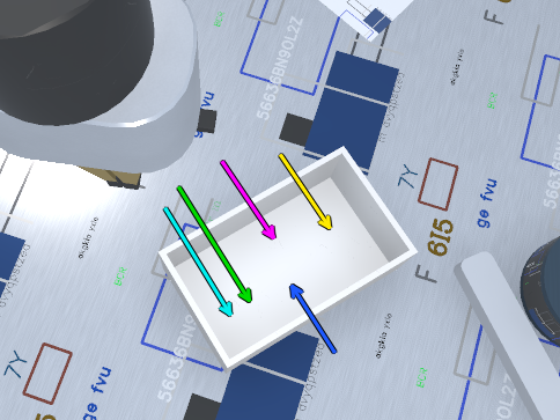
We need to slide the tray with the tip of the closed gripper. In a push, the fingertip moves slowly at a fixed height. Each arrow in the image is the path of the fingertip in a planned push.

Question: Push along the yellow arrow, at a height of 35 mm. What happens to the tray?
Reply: It slides, and turns clockwise by about 30° (seen from above).
